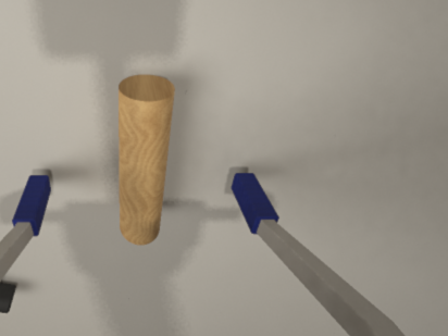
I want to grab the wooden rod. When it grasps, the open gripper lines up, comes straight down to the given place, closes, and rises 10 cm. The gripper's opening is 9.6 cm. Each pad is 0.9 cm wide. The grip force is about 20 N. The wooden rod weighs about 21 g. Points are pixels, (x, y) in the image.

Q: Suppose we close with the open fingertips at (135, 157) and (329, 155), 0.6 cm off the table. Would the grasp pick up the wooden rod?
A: No
